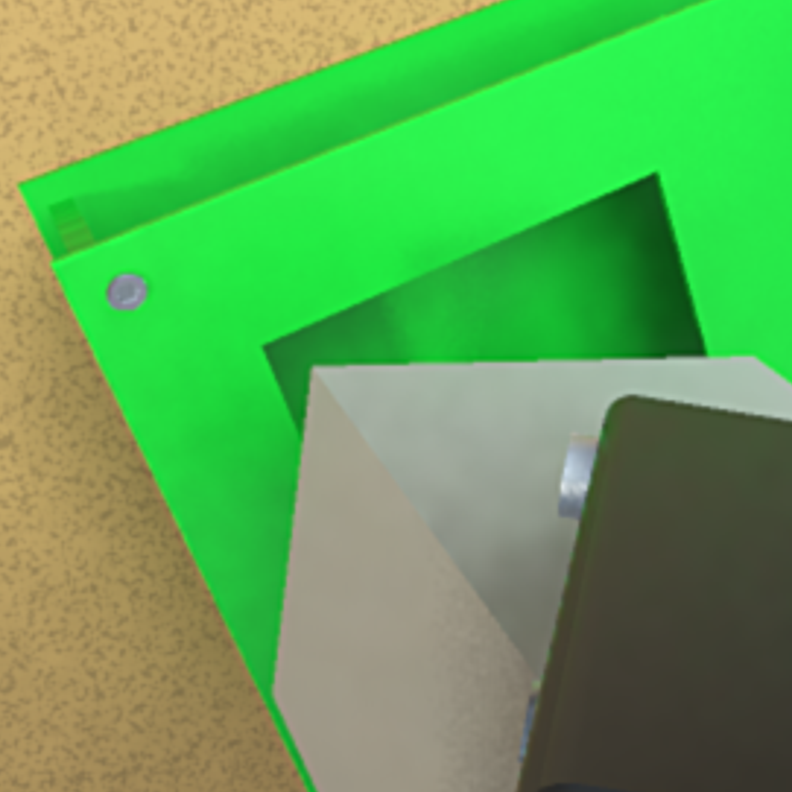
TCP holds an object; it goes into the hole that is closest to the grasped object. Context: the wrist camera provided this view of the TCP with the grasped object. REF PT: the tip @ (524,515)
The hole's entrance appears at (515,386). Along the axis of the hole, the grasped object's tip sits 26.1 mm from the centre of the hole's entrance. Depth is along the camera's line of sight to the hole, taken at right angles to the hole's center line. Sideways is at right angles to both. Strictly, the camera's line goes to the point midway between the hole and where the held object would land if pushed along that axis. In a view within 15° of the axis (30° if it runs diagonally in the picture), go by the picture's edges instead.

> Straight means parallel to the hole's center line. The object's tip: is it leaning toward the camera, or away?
toward

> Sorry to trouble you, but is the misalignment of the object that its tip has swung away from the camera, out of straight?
No

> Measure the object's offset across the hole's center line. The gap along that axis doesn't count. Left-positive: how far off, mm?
9 mm

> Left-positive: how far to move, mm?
-9 mm

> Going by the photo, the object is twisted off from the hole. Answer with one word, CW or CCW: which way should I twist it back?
CCW

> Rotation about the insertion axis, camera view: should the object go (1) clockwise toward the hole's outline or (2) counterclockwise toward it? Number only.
2
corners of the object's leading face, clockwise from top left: (315,369), (748,358), (691,632), (276,688)
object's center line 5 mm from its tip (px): (543,537)
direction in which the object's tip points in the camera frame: [-0.50, -0.34, 0.80]
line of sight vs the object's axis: 37°
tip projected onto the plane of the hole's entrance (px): (441,420)
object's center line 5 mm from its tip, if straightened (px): (542,536)
